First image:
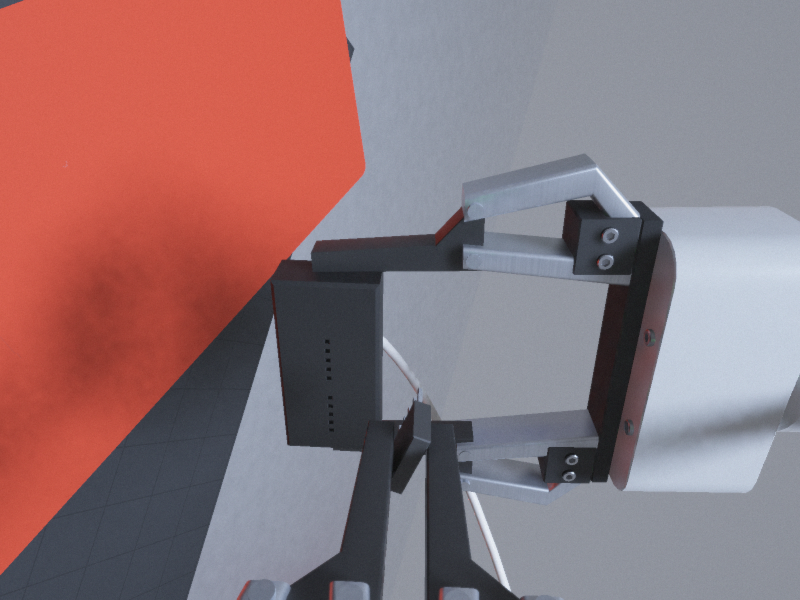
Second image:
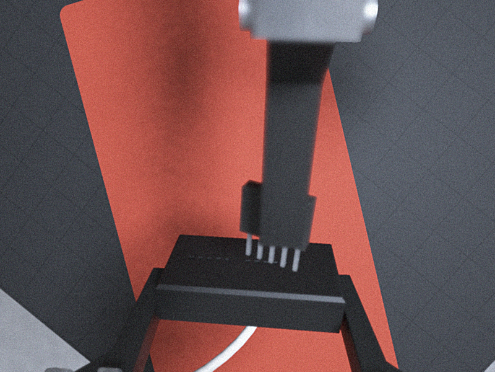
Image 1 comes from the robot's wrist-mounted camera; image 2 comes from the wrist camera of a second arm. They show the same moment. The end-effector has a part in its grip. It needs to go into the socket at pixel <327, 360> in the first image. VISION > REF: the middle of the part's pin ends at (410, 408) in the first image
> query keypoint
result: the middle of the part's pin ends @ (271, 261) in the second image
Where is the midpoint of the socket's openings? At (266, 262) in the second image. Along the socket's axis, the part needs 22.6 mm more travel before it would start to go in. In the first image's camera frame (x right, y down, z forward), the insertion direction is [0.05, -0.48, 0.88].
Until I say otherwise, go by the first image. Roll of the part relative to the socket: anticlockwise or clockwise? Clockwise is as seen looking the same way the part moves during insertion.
Clockwise
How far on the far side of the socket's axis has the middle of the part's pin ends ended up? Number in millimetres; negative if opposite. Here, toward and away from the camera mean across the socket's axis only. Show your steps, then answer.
The first image: leading end at (410, 408), socket at (327, 360)
The second image: leading end at (271, 261), socket at (266, 262)
Let g be the gap along the axis, d the offset away from the first image's camera, and s the offset to the right in the first image
s ≈ 26.3 mm
In the first image it looks 6.8 mm out along the axis: 0.59 g + 0.8 d - 0.1 s = 6.8
In the second image it looks 1.4 mm across the axis (right is positive): -0.99 d - 0.13 s = 1.4
Solving: g = 22.6 mm, d = -4.9 mm
So: -4.9
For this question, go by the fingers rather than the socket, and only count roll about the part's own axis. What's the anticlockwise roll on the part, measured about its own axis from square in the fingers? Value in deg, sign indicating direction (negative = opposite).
-21
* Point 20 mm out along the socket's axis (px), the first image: (316, 401)
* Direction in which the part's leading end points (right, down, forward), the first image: [0.05, -0.45, 0.89]
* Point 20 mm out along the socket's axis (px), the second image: (268, 218)
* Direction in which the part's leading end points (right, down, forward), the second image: [-0.05, 0.89, 0.45]
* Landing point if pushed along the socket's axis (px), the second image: (267, 319)
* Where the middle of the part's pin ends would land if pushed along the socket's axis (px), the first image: (412, 361)
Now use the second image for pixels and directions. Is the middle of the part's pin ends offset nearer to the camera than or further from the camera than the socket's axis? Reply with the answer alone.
Nearer
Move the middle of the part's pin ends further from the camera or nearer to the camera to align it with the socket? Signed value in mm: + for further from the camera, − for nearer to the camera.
26.7
